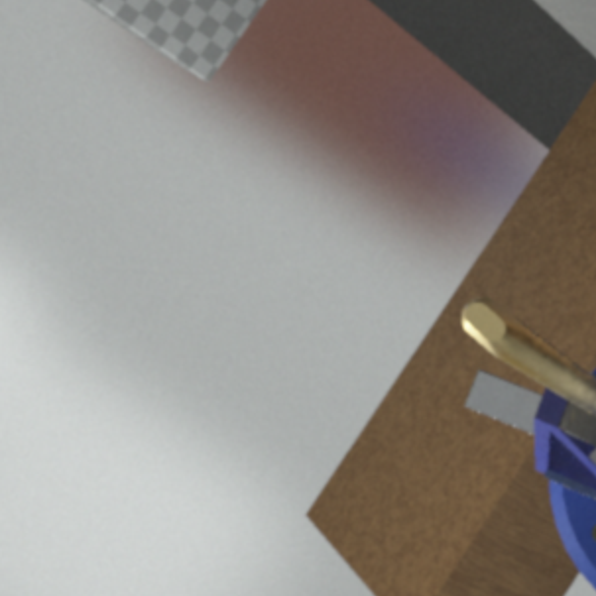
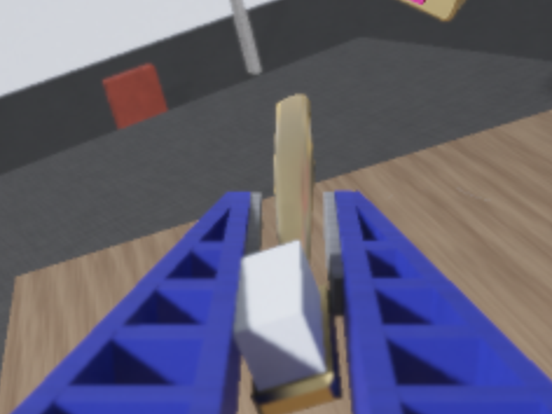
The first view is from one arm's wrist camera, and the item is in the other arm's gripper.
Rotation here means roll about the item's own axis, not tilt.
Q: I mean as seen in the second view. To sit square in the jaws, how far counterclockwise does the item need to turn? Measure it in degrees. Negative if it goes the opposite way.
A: -19
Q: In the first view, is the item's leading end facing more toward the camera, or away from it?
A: Toward
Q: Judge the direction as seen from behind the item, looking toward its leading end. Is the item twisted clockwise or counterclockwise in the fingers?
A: Counterclockwise
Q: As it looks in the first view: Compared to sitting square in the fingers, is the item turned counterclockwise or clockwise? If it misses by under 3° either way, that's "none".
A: Clockwise
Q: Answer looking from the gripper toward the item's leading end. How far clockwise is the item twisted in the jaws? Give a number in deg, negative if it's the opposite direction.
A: -19
